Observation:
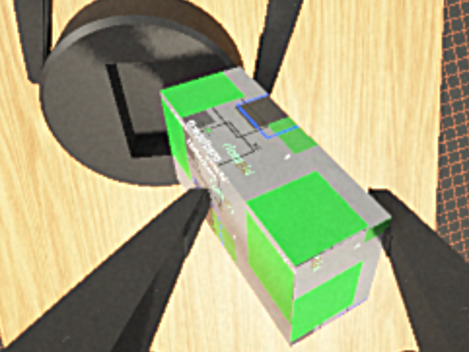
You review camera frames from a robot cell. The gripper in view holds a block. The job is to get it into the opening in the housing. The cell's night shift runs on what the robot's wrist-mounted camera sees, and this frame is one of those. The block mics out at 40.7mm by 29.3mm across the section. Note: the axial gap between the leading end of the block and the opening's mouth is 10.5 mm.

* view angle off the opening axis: 33°

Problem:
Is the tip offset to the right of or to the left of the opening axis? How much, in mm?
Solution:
16.9 mm right

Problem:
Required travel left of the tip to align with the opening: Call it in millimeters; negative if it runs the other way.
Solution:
16.9

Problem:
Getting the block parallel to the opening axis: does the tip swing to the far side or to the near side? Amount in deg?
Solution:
1° to the far side
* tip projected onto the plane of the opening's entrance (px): (206, 109)

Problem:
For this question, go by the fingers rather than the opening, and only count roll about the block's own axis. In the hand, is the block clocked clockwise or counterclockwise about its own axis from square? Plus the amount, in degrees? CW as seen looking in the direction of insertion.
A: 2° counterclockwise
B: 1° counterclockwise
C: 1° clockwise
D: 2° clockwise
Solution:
D

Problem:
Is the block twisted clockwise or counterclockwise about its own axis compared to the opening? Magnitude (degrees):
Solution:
0°
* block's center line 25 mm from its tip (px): (240, 165)

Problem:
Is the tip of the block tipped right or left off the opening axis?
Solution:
left

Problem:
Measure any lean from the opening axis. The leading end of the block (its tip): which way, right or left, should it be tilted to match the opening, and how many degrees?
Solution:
Right, 25°
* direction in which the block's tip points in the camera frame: [-0.56, -0.61, 0.56]
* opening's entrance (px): (160, 112)
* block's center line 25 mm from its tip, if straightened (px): (208, 167)

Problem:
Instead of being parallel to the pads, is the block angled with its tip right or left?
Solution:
left
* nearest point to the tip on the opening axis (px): (159, 127)
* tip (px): (207, 125)

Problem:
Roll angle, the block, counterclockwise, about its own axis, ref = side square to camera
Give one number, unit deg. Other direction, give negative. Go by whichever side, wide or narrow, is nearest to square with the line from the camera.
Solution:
-25
